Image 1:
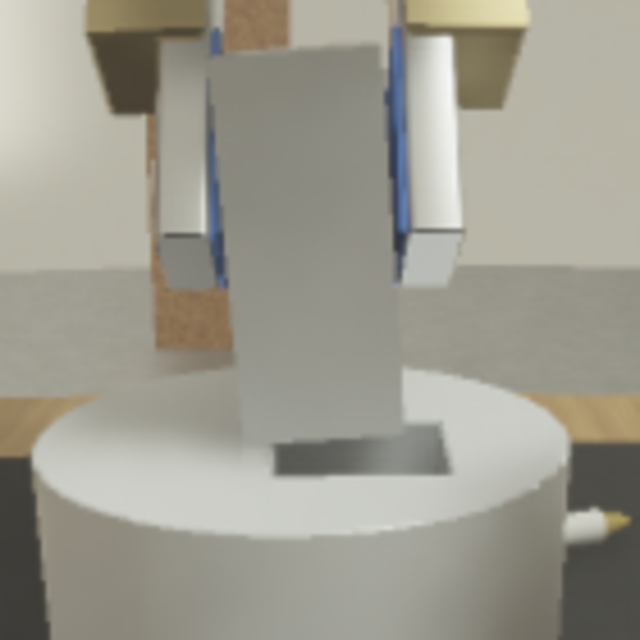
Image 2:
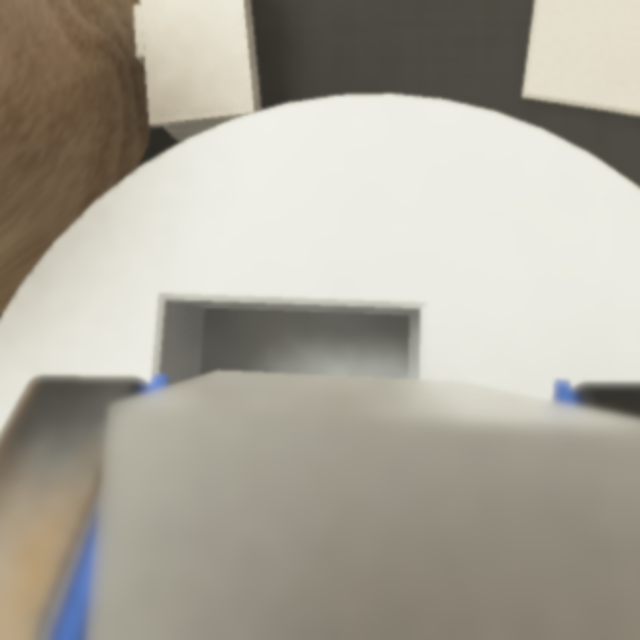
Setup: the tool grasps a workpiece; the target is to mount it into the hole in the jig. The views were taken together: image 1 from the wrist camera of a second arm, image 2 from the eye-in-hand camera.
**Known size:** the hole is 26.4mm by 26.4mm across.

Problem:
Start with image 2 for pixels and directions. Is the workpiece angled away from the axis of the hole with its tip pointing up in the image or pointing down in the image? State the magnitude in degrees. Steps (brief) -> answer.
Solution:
Tip at (335, 508)
30 mm back along its center line: (352, 579)
If it were straight, that would be at (324, 581)
The difference has a component of 0.8 px up in the image
At about 16.26 px/mm, that's 0.8 / 16.26 = 0.0 mm
Its tail end leans asin(0.0 / 30) = 0° that way
Answer: 0°

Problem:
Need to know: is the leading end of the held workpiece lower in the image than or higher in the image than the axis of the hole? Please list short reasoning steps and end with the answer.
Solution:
Tip at (335, 508), hole at (285, 438)
Gap along the axis ≈ 3.2 mm
Pushed straight in, it lands at (336, 503)
Its miss has a component of 64.7 px down in the image
Scale that way ≈ 10.67 px/mm
Offset = 64.7 / 10.67 = 6.1 mm
Answer: lower

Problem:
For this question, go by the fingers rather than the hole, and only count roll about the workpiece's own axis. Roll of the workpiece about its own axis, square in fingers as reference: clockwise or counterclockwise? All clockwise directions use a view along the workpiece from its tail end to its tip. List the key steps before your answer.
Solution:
Across its tip, its midline runs from (206, 503) to (462, 513)
Square in the fingers, that would run from (206, 508) to (462, 508)
So it's rolled about 2° clockwise
Answer: clockwise

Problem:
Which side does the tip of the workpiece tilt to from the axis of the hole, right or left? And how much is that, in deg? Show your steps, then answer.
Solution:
Tip at (335, 508)
30 mm back along its center line: (352, 579)
If it were straight, that would be at (324, 581)
The difference has a component of 28.1 px right
At about 15.08 px/mm, that's 28.1 / 15.08 = 1.9 mm
Its tail end leans asin(1.9 / 30) = 4° that way, so its tip points left
Answer: left, 4°

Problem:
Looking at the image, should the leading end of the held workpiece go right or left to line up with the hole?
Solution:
left

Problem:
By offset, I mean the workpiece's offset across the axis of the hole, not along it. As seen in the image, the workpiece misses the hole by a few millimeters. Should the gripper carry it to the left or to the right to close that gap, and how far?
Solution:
To the left, 5.1 mm

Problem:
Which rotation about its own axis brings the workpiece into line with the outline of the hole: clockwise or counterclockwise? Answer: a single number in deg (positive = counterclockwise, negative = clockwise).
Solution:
1

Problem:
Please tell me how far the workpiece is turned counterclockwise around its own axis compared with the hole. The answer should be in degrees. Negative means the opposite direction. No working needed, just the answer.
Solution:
-1
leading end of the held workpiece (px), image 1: (325, 415)
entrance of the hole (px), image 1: (360, 446)
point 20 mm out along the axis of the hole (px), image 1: (359, 320)
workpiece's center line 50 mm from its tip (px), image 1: (301, 100)
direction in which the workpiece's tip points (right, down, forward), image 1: [0.07, 0.92, 0.39]
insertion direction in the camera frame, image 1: [0.00, 0.92, 0.39]
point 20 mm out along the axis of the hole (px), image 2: (267, 461)
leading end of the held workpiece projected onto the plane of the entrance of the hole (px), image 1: (325, 434)
